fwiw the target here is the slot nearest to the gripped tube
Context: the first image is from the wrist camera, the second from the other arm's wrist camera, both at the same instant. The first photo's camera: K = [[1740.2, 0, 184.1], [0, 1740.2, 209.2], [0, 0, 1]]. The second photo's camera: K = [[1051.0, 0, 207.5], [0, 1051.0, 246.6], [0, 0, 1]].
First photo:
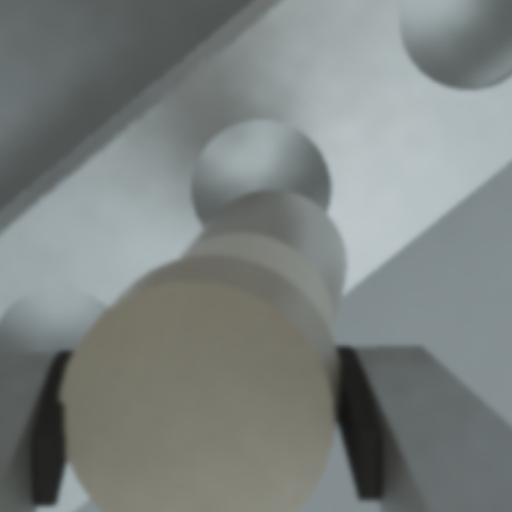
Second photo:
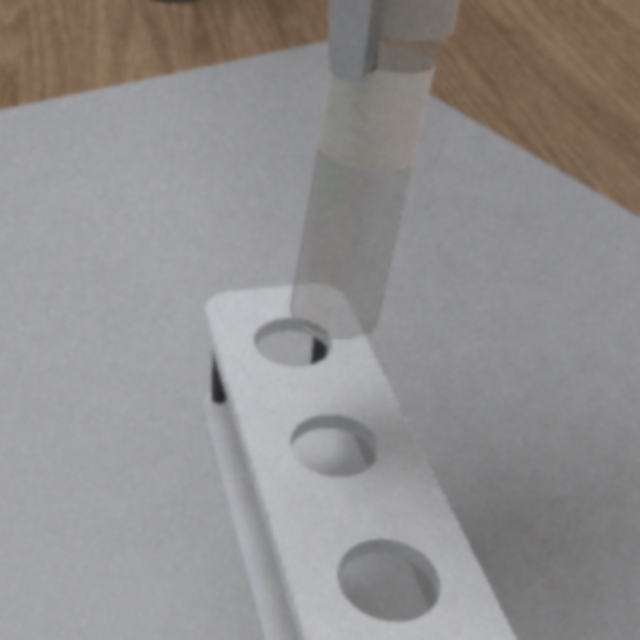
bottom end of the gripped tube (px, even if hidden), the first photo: [272, 263]
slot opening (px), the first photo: [261, 189]
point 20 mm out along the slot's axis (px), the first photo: [266, 212]
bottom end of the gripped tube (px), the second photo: [332, 317]
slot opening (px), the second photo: [334, 444]
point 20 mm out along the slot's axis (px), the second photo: [341, 382]
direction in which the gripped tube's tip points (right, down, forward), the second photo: [-0.11, 0.88, 0.47]
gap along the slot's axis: 37.9 mm
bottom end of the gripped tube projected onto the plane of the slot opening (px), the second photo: [320, 439]
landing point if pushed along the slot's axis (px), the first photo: [261, 213]
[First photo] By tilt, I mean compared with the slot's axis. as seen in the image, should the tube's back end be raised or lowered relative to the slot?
it should be lowered.
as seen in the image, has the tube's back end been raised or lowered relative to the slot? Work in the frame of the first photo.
it's been raised.
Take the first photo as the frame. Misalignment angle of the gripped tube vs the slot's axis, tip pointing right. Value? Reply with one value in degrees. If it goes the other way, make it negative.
7
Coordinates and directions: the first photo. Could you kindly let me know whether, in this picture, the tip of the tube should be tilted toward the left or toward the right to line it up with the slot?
The tip should be tilted toward the left.
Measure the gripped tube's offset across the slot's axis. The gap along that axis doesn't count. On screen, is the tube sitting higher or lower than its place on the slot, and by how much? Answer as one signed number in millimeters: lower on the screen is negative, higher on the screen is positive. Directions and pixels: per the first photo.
-3.8 mm
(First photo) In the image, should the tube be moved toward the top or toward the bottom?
Top
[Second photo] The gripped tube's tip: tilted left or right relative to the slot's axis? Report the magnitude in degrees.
5 deg left
